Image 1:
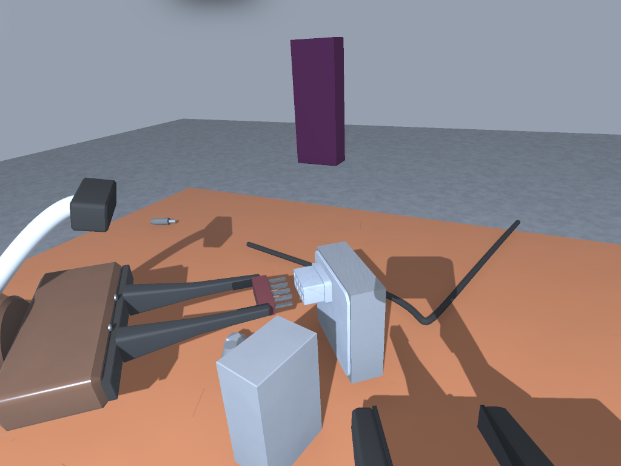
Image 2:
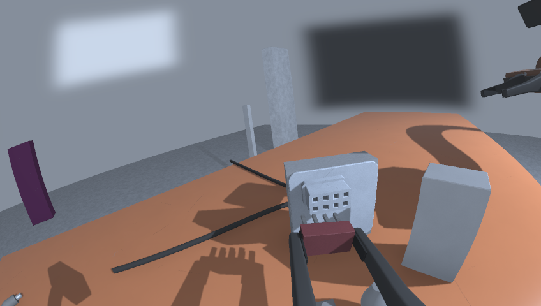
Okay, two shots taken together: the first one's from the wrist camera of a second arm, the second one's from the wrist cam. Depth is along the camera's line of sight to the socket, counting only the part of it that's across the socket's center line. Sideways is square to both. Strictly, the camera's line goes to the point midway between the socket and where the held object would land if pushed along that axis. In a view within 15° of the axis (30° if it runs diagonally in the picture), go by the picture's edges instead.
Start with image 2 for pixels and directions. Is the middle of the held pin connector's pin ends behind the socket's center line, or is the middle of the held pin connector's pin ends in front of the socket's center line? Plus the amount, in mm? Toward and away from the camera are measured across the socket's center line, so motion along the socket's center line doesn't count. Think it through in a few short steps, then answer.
Image 2: leading end at [318, 219], socket at [330, 202]
Image 1: leading end at [288, 290], socket at [298, 286]
Let g be the gap along the axis, d the offset away from image 2's camera, and s the offset to the right in image 2
s ≈ -14.1 mm
In image 2 it looks 6.5 mm out along the axis: 0.56 g + 0.82 d + 0.07 s = 6.5
In image 1 it looks 9.0 mm out along the axis: 0.98 g + 0.04 d - 0.18 s = 9.0
Solving: g = 6.4 mm, d = 4.8 mm
Answer: behind, 4.8 mm

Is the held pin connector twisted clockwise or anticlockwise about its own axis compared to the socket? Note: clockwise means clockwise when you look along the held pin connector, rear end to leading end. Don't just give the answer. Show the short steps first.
Across its leading end, its midline runs from [300, 220] to [335, 218]
Matched to the socket, that would run from [300, 222] to [335, 216]
So it's rolled about 8° clockwise
Answer: clockwise

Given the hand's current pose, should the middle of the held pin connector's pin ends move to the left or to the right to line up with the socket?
right

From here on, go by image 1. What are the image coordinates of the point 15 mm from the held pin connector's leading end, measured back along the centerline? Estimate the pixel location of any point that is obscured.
[271, 293]

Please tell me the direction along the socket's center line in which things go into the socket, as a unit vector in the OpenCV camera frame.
[0.96, -0.16, 0.23]

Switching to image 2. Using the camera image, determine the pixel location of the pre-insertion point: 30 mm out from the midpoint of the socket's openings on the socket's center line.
[344, 224]

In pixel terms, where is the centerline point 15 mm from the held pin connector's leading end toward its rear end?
[323, 231]

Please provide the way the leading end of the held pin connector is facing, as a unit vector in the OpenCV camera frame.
[-0.02, -0.24, 0.97]

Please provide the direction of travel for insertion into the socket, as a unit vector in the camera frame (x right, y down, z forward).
[-0.02, -0.24, 0.97]

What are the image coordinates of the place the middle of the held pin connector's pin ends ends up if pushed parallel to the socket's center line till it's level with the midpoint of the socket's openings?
[316, 215]

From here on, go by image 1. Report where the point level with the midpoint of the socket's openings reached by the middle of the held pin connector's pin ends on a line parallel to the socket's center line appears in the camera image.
[295, 289]
